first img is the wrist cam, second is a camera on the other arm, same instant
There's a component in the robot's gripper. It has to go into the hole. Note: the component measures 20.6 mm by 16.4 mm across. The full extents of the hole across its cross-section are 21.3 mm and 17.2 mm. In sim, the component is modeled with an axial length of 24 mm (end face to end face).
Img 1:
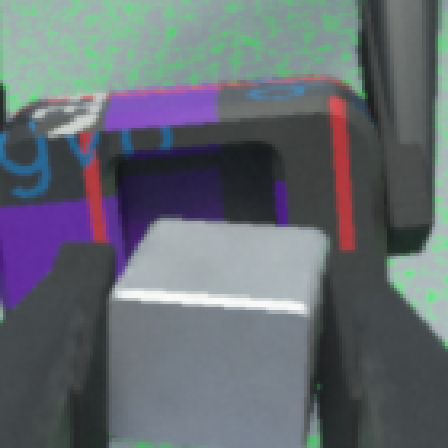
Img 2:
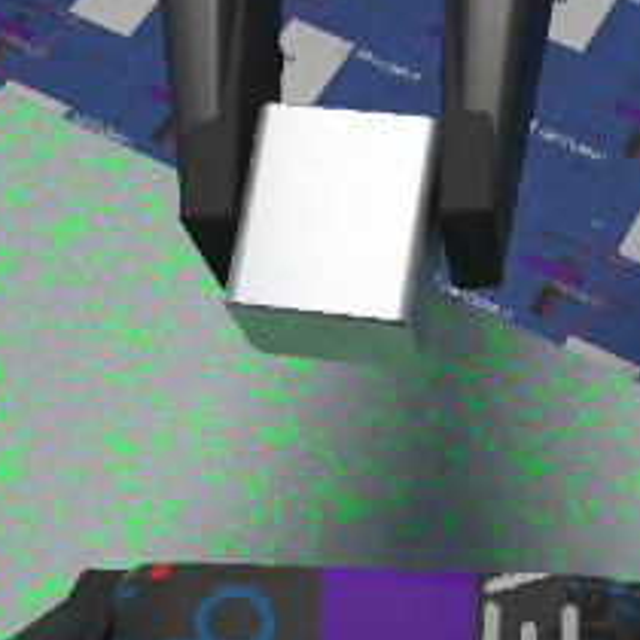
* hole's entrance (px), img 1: [198, 217]
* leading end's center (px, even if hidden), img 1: [237, 290]
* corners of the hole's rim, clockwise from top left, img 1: [111, 163], [271, 149], [282, 271], [126, 284]
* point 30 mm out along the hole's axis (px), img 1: [189, 298]
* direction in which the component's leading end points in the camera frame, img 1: [0.13, -0.28, 0.95]
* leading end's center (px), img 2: [326, 340]
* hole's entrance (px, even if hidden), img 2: [364, 585]
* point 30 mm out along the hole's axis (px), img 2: [374, 319]
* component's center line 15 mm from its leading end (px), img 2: [347, 214]
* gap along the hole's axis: 2.75 cm
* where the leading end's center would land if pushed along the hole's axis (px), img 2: [315, 584]
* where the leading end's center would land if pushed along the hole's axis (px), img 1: [237, 217]
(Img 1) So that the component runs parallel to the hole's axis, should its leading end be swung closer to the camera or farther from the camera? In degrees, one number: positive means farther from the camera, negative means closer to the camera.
1
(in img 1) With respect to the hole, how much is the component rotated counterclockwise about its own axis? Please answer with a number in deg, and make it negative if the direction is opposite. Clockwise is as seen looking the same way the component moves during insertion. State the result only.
-7
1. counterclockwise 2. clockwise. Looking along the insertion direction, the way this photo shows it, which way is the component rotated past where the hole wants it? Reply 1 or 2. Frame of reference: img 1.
2
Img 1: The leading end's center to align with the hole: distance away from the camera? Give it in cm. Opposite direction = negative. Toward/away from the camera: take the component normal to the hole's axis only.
0.04
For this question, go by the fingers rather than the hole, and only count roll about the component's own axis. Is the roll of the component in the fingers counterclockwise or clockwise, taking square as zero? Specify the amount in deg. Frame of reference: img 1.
0°
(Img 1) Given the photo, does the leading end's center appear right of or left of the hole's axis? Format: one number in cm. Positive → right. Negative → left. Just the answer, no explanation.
0.53
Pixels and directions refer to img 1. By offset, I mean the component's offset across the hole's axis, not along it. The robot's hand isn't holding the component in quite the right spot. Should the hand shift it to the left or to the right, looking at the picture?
It should shift it to the left.
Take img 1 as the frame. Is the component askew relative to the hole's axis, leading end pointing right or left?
right
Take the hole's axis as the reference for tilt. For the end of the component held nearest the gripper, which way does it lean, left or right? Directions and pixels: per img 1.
left
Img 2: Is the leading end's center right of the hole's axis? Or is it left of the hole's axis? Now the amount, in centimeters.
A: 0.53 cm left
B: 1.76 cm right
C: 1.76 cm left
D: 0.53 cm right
A
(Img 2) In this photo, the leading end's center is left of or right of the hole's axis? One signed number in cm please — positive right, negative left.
-0.53
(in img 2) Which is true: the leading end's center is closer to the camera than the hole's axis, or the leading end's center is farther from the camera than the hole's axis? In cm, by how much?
0.07 cm farther
